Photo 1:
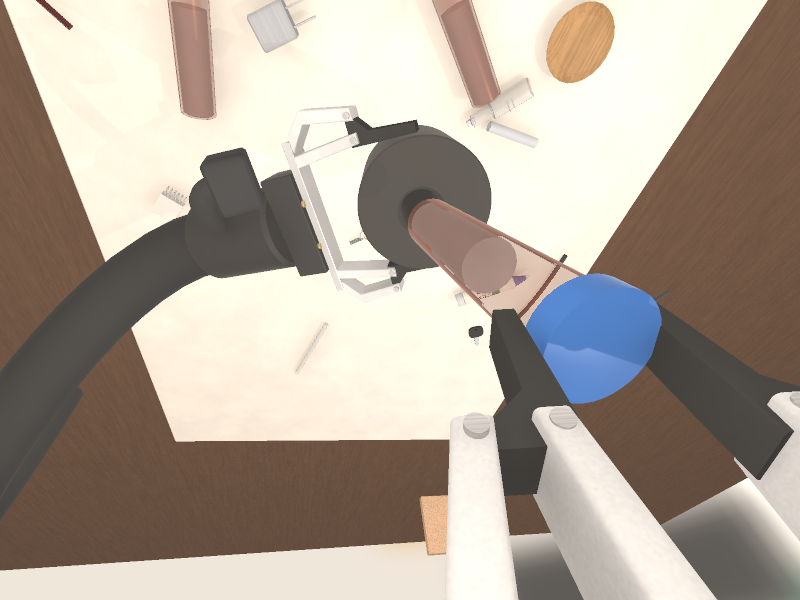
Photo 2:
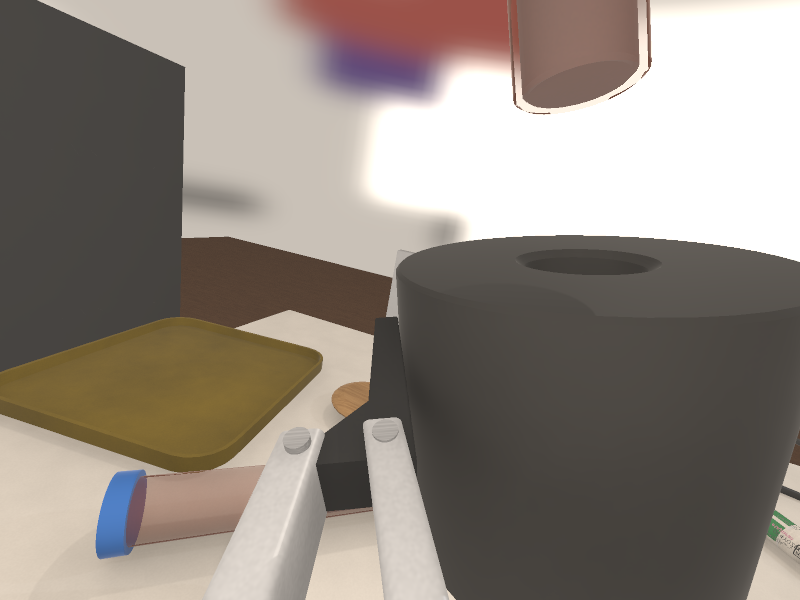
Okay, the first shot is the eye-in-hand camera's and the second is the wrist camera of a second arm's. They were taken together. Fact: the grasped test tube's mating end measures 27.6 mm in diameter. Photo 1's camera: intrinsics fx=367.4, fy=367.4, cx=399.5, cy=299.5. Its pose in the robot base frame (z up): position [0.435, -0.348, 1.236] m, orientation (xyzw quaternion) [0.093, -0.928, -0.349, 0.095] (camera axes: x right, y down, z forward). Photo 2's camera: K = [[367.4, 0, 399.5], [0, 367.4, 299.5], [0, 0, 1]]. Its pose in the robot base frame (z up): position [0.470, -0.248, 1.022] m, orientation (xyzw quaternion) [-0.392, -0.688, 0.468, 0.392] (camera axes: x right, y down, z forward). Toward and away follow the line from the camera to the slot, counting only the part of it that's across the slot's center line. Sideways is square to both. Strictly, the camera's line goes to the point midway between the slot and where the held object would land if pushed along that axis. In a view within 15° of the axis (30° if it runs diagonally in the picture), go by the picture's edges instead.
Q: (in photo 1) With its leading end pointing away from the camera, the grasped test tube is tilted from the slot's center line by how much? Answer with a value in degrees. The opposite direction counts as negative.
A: 0

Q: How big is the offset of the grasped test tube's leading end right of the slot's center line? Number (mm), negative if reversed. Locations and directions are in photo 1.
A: 2.9

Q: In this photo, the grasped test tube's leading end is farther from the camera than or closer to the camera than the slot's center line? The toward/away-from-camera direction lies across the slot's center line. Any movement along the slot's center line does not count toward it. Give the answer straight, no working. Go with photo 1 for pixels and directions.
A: closer

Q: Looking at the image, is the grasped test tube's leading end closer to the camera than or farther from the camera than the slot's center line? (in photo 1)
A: closer
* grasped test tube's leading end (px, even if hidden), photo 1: (430, 222)
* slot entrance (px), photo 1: (421, 211)
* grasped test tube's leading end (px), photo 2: (577, 91)
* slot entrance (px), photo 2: (583, 260)
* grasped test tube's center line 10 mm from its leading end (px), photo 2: (575, 44)
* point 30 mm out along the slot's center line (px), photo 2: (595, 128)
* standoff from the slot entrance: 38.1 mm
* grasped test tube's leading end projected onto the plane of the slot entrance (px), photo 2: (564, 259)
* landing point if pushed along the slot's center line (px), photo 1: (424, 205)

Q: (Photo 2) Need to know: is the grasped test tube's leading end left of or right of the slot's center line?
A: left

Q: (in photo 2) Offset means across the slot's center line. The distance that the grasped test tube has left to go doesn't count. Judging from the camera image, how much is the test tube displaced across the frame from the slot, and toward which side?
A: 4.3 mm toward the left
